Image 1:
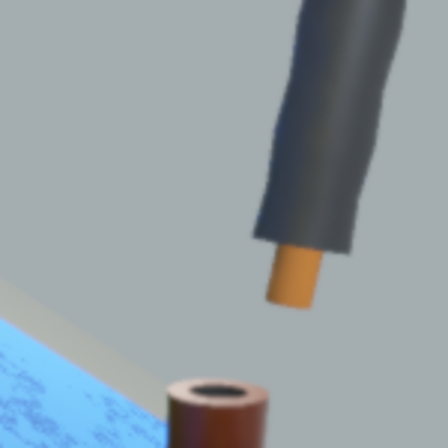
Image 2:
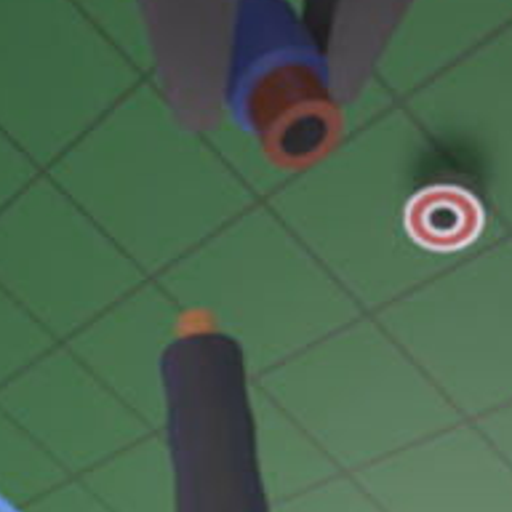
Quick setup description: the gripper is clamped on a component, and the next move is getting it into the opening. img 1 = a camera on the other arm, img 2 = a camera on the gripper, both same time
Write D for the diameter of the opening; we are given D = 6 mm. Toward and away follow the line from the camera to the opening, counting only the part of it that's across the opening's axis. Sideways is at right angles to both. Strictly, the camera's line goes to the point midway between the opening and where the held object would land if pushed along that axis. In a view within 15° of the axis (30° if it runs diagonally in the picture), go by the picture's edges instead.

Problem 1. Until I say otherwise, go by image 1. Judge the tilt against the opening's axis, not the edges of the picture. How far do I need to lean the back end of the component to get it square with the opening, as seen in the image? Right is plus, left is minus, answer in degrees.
-8°
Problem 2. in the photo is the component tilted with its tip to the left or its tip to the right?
left
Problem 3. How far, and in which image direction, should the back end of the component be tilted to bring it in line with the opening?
8° to the left
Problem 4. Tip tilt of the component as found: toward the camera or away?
As found, the tip is tilted 5° toward the camera.
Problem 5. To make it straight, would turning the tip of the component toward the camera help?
No
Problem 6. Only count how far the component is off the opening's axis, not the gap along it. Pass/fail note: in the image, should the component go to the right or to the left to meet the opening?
To the left
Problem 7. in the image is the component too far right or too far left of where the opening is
too far right
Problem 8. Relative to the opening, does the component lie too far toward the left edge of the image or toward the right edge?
It lies too far toward the right edge.
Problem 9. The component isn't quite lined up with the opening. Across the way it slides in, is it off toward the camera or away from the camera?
away
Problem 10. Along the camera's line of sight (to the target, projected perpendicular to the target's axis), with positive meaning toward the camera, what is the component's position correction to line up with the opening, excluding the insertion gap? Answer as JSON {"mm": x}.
{"mm": 27.9}
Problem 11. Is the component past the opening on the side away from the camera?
Yes
